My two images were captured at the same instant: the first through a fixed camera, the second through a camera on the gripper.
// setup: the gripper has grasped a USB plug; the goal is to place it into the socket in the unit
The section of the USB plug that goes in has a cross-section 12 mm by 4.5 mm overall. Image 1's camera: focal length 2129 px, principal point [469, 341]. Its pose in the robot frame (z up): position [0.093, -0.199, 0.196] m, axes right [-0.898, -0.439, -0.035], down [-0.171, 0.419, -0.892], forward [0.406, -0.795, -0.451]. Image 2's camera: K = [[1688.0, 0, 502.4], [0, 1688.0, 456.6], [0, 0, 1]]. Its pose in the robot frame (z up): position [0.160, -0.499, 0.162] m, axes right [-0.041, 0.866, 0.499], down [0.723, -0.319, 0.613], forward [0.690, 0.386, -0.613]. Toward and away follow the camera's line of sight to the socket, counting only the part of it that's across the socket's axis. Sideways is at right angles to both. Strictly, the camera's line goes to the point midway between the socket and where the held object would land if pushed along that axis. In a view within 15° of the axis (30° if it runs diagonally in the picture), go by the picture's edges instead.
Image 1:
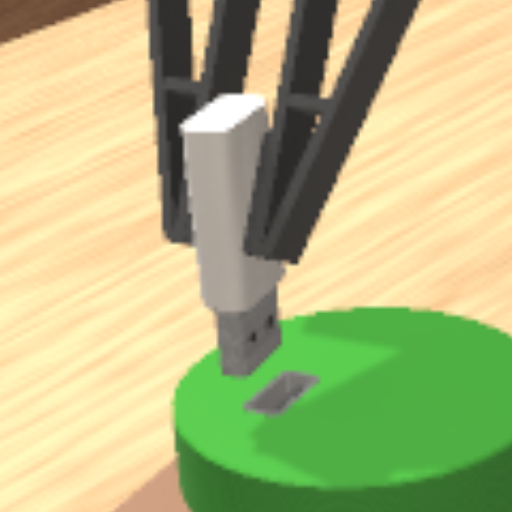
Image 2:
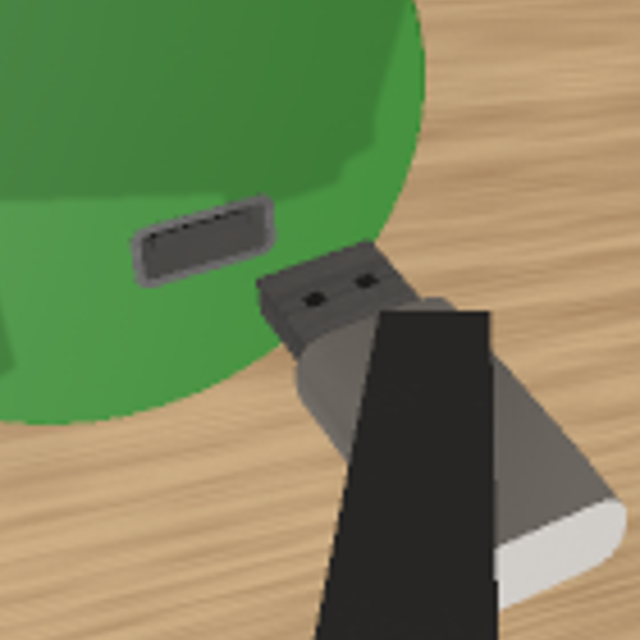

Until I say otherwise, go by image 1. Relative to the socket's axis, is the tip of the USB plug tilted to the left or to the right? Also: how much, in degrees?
right, 1.2 degrees
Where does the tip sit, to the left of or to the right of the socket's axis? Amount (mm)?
left, 4 mm
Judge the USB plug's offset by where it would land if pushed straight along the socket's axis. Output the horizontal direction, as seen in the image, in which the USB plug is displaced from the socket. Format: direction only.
left
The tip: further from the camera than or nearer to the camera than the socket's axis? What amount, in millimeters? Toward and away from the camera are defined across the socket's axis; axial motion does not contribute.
nearer, 6 mm
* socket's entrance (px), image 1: [281, 392]
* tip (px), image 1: [252, 360]
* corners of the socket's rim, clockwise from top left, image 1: [246, 407], [287, 372], [315, 378], [275, 413]
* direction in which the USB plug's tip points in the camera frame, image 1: [0.05, 0.89, 0.46]
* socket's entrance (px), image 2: [205, 241]
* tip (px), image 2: [314, 275]
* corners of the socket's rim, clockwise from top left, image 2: [139, 237], [264, 201], [267, 245], [145, 281]
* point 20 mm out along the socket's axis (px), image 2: [292, 361]
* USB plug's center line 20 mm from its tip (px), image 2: [416, 401]
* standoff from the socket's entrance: 9 mm
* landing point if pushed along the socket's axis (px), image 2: [273, 223]
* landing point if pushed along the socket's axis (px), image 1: [257, 412]
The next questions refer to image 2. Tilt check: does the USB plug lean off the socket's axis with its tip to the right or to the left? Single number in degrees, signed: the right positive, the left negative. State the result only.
-0.6
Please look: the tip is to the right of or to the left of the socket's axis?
right
